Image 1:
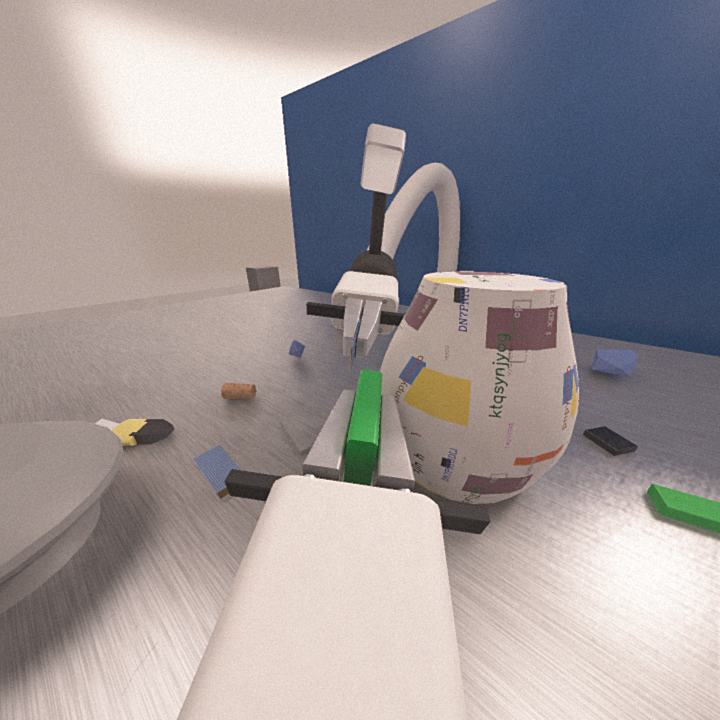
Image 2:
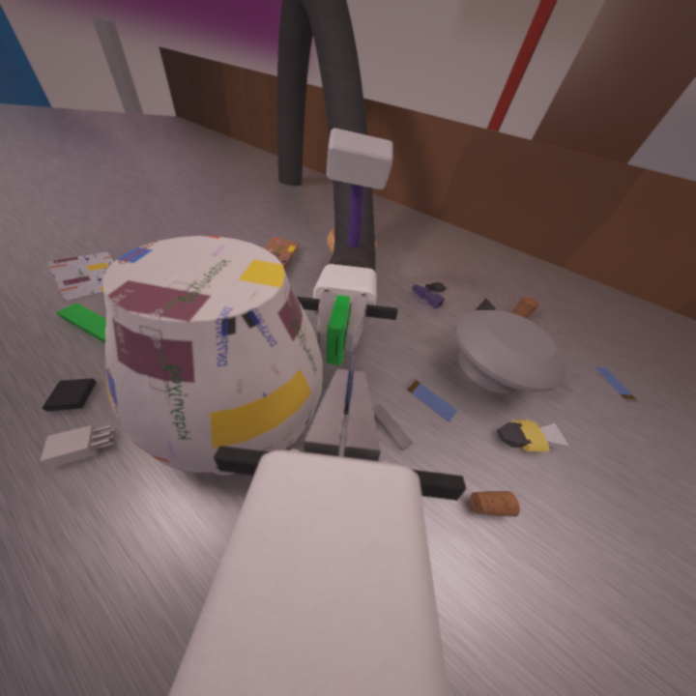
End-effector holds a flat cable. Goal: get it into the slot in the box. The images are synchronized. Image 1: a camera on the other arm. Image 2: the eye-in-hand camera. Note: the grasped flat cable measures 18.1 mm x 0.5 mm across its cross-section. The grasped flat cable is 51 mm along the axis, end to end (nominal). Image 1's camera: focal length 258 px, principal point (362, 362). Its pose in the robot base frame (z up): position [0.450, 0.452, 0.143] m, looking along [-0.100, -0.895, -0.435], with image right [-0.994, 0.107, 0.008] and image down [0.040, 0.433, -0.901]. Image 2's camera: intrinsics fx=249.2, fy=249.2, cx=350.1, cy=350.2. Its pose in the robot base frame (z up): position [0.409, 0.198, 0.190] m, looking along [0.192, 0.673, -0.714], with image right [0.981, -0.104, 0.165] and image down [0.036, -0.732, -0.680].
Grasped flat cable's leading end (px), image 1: (349, 368)
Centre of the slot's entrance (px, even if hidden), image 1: (367, 391)
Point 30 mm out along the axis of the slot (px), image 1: (371, 363)
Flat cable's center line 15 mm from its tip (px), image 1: (352, 355)
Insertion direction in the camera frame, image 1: [-0.11, 0.56, -0.82]
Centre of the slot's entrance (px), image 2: (336, 347)
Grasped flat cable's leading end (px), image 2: (353, 351)
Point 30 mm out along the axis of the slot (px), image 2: (330, 374)
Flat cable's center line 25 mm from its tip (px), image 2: (350, 376)
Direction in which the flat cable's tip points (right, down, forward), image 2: [0.08, -0.60, 0.80]
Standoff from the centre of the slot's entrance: 12 mm
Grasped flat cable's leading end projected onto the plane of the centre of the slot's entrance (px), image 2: (354, 341)
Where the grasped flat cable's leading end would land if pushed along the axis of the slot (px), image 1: (346, 380)
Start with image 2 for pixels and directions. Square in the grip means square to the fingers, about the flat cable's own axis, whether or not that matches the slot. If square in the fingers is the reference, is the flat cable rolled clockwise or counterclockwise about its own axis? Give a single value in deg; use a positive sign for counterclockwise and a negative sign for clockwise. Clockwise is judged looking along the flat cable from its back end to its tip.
-1.3
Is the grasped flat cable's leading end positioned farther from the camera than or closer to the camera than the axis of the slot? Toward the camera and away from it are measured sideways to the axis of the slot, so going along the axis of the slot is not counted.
Closer
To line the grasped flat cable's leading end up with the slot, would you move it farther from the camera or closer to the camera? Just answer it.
Farther
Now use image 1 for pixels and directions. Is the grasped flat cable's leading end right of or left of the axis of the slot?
Left
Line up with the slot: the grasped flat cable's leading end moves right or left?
Right
